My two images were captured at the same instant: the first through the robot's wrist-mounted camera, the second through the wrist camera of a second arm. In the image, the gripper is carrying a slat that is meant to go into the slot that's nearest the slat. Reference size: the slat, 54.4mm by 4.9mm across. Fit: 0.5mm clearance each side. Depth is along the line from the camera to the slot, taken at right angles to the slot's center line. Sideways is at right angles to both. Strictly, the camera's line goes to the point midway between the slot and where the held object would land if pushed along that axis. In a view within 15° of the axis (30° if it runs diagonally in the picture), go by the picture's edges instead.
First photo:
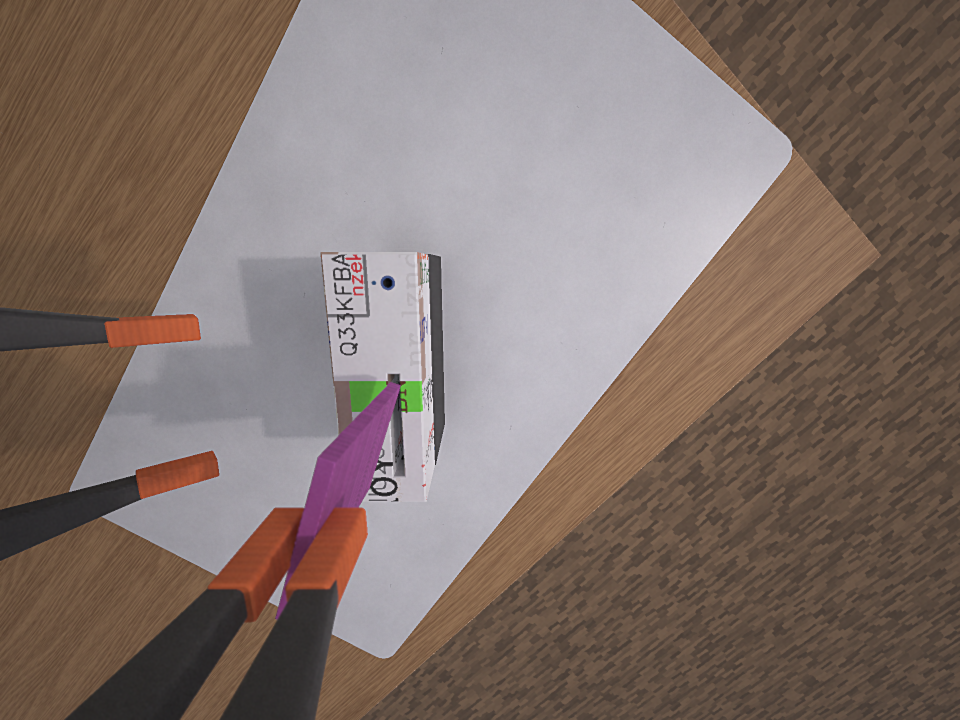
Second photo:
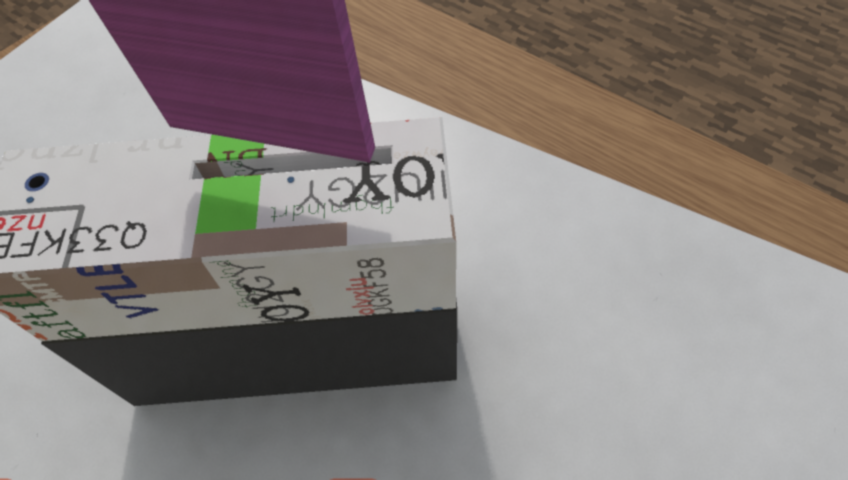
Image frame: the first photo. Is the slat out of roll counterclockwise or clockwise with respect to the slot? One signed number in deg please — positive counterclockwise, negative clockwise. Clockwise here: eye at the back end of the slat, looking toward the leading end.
-19
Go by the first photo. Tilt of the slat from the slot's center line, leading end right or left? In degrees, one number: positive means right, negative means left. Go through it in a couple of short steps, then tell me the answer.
Leading end at (379, 437)
50 mm back along its center line: (335, 500)
If it were straight, that would be at (340, 503)
The difference has a component of 6.4 px left
At about 3.06 px/mm, that's 6.4 / 3.06 = 2.1 mm
Its back end leans asin(2.1 / 50) = 2° that way, so its leading end points right
Answer: 2
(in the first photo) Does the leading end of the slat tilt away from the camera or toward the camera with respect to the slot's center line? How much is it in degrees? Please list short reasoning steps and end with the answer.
If it were straight, the slat would be seen about 29° from end-on
It's seen about 29° from end-on
Its back end leans 29 - 29 = 0°
Answer: 0°
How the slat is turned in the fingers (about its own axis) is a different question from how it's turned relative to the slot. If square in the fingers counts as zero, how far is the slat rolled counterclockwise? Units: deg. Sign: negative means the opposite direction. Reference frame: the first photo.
-19
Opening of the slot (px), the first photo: (396, 427)
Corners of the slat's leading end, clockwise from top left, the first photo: (390, 381), (400, 385), (369, 489), (359, 485)
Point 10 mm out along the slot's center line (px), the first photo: (391, 436)
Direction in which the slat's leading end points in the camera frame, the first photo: [0.03, -0.22, 0.98]
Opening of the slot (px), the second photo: (292, 162)
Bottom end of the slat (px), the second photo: (270, 137)
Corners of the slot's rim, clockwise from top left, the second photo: (193, 161), (391, 146), (391, 162), (191, 178)
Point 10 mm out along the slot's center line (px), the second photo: (283, 137)
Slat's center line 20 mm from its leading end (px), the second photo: (245, 79)
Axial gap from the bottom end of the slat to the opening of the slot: 15.1 mm
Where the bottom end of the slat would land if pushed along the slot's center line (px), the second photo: (284, 174)
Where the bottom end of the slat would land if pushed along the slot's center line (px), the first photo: (387, 423)
